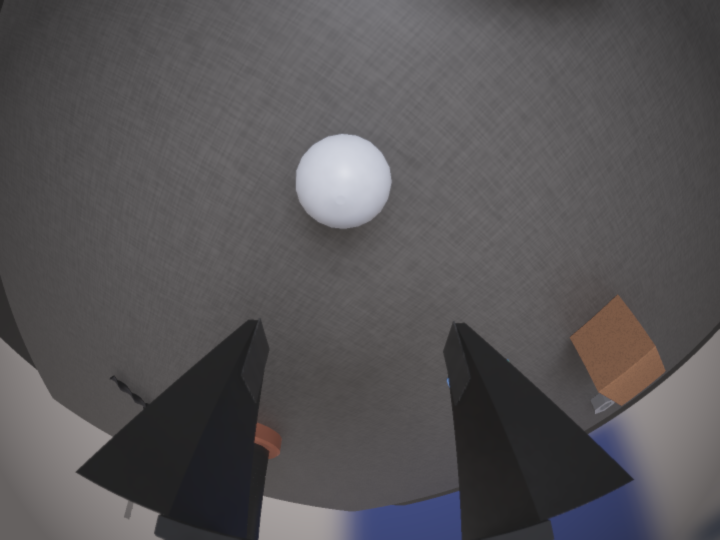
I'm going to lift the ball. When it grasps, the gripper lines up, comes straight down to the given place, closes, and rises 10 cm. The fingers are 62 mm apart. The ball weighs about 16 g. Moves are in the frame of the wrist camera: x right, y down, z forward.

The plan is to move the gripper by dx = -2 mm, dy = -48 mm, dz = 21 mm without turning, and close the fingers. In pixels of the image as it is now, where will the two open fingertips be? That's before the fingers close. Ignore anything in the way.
[275, 206] and [427, 208]

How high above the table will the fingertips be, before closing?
20 mm

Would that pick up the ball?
Yes

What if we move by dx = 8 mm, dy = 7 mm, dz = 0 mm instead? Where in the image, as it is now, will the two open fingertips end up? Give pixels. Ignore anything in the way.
[289, 356] and [468, 356]

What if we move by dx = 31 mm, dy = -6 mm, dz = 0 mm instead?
[355, 319] and [525, 316]

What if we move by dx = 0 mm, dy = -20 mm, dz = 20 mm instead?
[279, 274] and [434, 276]

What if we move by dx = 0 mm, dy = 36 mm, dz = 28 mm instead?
[288, 398] and [425, 400]

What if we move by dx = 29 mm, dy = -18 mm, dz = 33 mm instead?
[353, 278] and [487, 280]

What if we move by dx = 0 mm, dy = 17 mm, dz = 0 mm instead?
[268, 380] and [444, 383]

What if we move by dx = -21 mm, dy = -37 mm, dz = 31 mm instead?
[242, 235] and [380, 235]

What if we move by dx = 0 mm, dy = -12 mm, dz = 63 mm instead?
[300, 288] and [415, 290]
